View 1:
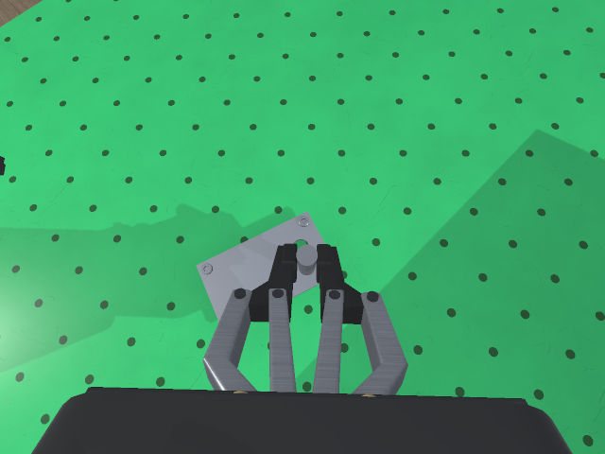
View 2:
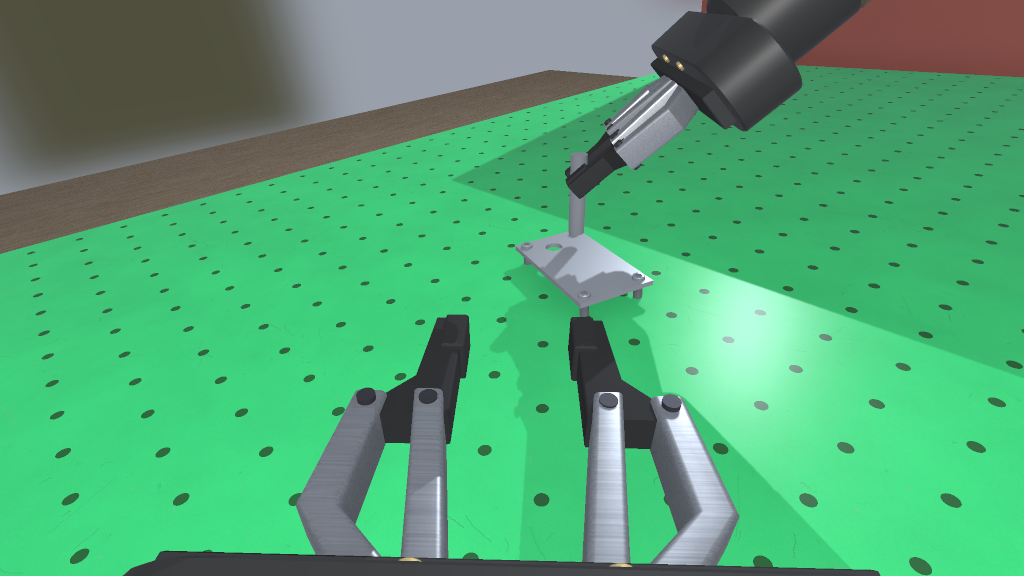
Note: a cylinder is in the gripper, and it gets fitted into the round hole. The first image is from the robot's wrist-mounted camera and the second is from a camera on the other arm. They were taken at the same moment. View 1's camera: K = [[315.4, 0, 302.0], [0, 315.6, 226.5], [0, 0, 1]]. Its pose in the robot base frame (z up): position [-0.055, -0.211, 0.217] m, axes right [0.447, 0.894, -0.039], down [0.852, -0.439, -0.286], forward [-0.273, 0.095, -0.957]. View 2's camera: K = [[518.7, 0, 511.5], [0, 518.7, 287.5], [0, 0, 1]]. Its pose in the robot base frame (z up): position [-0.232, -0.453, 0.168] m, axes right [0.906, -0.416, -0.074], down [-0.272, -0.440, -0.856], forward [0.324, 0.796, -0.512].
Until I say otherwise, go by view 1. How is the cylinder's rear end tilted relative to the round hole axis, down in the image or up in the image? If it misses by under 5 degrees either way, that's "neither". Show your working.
Tip at (306, 267)
30 mm back along its center line: (306, 260)
If it were straight, that would be at (305, 257)
The difference has a component of 2.9 px down in the image
At about 1.97 px/mm, that's 2.9 / 1.97 = 1.5 mm
Its rear end leans asin(1.5 / 30) = 3° that way, so its tip points up in the image
Final answer: neither
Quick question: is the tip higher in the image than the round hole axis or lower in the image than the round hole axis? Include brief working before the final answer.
Tip at (306, 267), round hole at (300, 247)
Gap along the axis ≈ 7.4 mm
Pushed straight in, it lands at (307, 269)
Its miss has a component of 22.2 px down in the image
Scale that way ≈ 1.59 px/mm
Offset = 22.2 / 1.59 = 14.0 mm
Final answer: lower
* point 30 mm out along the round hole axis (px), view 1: (298, 234)
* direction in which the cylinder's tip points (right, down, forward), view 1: [0.01, 0.24, 0.97]
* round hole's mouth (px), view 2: (553, 246)
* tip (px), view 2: (576, 232)
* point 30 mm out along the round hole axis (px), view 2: (552, 200)
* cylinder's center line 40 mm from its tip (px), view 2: (578, 167)
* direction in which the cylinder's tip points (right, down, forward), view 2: [0.02, 0.87, 0.49]
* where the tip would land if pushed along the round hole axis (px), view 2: (576, 243)
